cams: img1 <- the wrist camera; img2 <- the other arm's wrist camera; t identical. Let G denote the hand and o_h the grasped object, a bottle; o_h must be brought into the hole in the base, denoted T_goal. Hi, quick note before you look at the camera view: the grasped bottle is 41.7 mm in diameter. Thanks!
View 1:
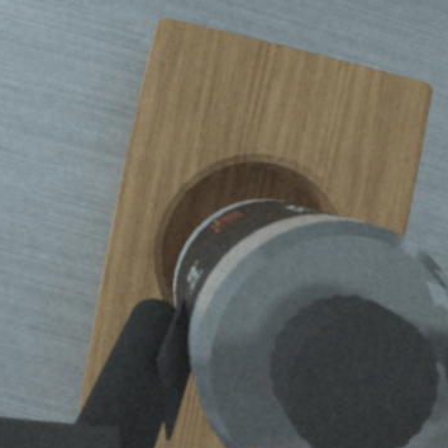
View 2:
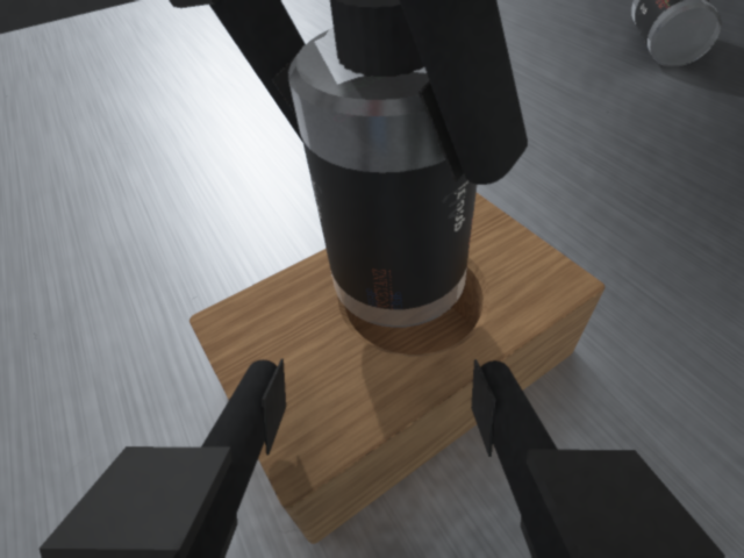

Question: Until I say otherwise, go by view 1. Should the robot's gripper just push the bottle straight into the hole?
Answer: No. Shift the bottle 5.8 mm toward the top of the picture. Then push it straight in.
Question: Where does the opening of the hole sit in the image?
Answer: (257, 257)
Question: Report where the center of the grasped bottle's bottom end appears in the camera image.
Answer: (261, 286)
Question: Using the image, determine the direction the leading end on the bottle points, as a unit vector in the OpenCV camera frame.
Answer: [-0.22, -0.01, 0.98]
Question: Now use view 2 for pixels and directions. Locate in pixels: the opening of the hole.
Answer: (412, 291)
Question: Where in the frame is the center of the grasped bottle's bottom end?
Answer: (399, 276)
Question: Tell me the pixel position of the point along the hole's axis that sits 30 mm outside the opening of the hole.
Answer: (413, 227)
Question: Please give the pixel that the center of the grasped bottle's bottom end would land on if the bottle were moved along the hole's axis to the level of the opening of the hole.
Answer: (399, 299)
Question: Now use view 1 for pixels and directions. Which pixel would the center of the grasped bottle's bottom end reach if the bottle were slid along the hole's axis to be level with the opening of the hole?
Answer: (253, 280)
